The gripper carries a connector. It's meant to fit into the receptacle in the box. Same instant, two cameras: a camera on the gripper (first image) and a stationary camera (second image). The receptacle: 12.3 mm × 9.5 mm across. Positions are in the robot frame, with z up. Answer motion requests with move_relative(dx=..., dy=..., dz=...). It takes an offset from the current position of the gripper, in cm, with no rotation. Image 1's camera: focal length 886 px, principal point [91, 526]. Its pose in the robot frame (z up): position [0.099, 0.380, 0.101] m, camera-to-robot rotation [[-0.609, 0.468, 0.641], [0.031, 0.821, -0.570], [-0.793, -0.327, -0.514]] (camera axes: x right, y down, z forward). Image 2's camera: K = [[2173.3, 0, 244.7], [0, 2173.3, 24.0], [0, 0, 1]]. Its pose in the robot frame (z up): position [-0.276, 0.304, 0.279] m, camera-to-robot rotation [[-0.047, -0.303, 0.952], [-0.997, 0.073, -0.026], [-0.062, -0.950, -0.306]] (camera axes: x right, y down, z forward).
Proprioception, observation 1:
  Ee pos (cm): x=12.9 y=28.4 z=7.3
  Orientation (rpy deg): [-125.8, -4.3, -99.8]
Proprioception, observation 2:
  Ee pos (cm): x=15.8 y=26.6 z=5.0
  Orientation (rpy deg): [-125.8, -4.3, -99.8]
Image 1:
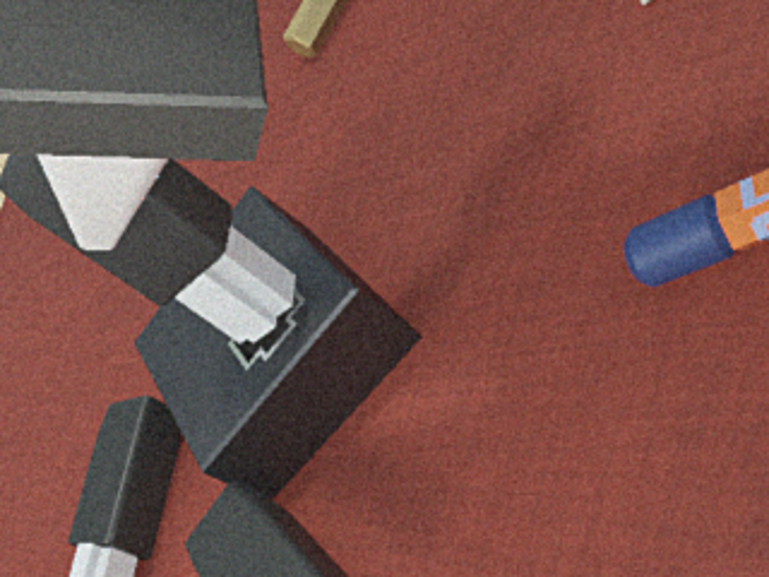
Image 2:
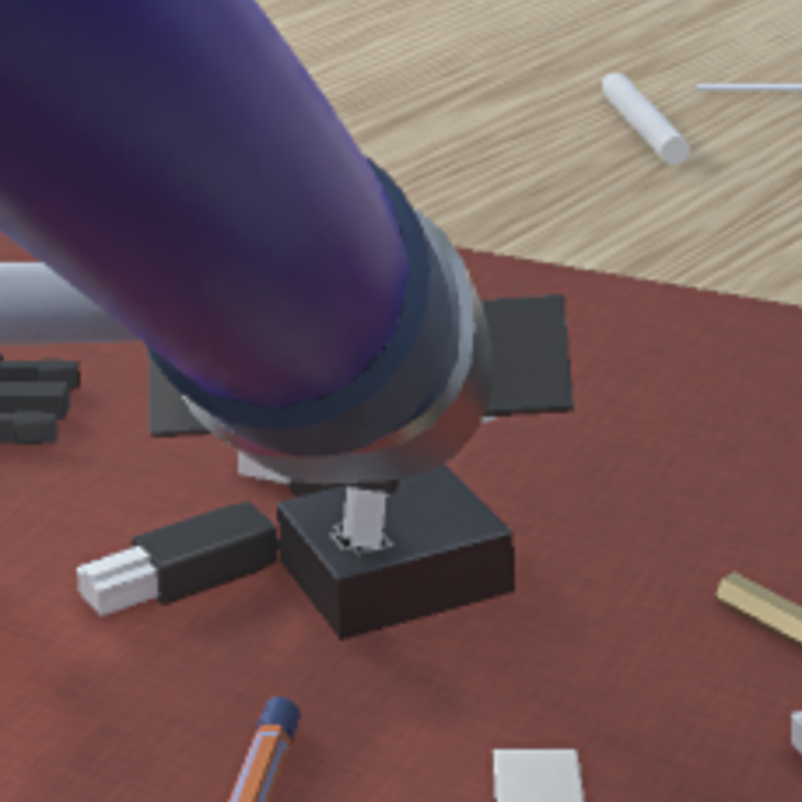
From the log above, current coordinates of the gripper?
x=15.8 y=26.6 z=5.0
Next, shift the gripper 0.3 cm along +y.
move_relative(dx=0.0, dy=0.3, dz=0.0)
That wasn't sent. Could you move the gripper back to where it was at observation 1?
move_relative(dx=-2.9, dy=1.8, dz=2.3)
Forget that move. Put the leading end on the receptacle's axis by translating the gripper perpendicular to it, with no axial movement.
move_relative(dx=0.2, dy=0.1, dz=0.0)
